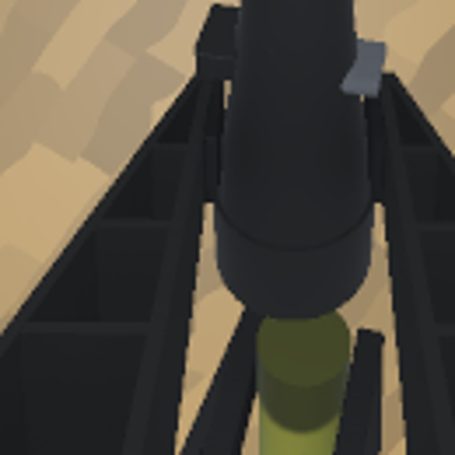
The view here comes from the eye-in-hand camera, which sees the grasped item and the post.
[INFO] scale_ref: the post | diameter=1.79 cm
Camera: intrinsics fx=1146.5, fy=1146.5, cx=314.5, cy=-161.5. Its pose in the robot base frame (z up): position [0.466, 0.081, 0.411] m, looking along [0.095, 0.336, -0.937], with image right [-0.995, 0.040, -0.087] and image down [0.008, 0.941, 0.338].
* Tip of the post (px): [304, 341]
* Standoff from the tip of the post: 22.1 mm
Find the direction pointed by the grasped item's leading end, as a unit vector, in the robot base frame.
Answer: [0.08, 0.97, -0.25]
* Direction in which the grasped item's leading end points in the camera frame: [-0.02, 0.82, 0.57]
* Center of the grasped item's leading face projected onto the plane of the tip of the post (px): [292, 322]
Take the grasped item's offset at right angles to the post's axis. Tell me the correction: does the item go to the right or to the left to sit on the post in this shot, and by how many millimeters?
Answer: To the right, 2.3 millimeters
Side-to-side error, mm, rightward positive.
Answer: -2.3 mm
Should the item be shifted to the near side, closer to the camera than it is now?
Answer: Yes
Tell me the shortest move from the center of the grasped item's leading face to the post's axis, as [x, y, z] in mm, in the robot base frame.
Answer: [-2.5, 1.1, 3.5]
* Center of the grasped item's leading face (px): [293, 251]
